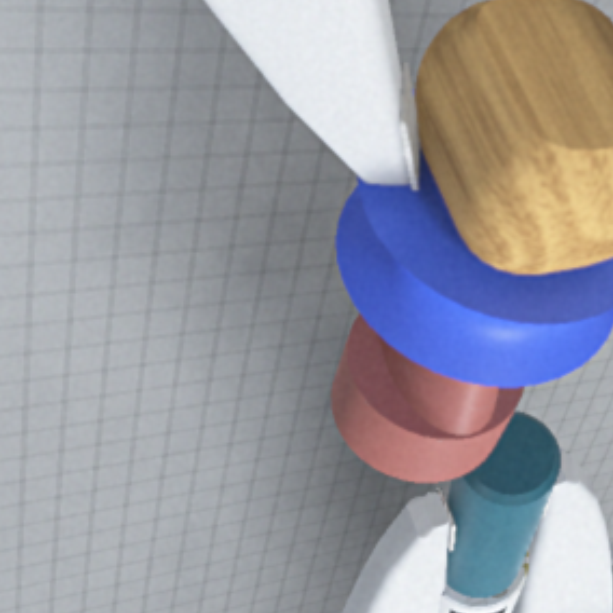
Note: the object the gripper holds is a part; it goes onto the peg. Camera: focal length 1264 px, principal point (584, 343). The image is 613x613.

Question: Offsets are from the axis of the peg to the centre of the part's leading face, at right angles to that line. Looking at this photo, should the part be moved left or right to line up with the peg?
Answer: It should be moved right.
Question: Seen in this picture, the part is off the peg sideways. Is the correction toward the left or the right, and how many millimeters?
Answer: Toward the right, 16.9 mm
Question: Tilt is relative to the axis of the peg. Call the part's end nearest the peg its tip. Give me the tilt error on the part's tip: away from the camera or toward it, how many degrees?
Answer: Toward the camera, 8°
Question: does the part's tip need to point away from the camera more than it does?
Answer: yes
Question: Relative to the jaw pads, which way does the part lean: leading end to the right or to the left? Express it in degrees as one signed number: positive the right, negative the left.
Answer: -18
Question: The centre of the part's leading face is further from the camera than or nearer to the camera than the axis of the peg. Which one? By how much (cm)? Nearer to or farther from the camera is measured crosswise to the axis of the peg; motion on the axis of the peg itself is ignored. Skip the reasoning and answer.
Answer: Nearer, 0.38 cm
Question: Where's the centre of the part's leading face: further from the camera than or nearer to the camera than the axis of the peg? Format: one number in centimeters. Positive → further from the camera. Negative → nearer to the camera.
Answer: -0.38
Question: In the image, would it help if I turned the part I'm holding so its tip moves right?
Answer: Yes
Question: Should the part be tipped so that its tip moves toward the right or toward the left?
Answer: Its tip should move toward the right.
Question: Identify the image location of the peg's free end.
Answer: (511, 453)
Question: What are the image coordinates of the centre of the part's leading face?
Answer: (417, 405)
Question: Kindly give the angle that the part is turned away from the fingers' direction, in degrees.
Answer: 21°
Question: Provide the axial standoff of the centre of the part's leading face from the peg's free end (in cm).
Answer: 1.86 cm
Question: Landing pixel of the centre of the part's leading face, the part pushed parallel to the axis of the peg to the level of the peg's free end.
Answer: (410, 452)
